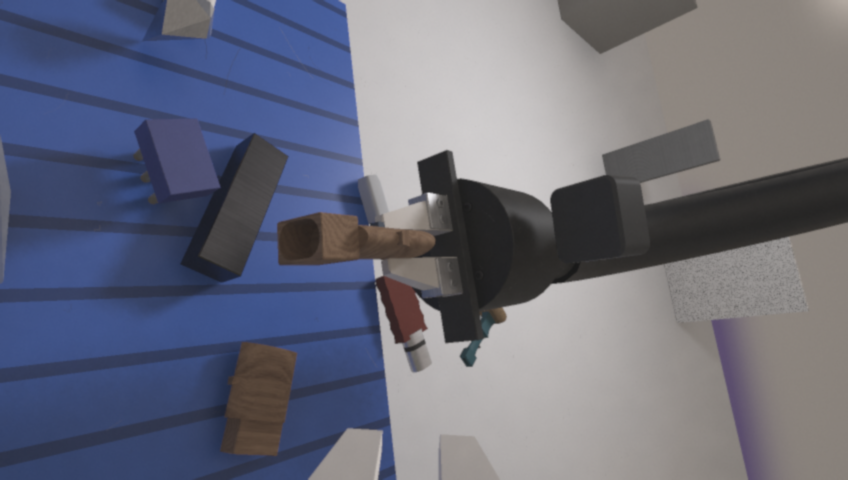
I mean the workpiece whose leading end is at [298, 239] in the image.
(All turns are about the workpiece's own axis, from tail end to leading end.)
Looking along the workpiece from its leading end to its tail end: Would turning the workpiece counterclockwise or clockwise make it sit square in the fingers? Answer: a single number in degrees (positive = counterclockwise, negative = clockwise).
5

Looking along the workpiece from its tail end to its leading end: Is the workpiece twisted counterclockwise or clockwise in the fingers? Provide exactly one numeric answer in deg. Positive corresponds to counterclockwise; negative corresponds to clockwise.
5

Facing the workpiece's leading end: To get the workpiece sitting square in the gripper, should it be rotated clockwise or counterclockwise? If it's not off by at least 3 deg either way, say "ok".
Counterclockwise
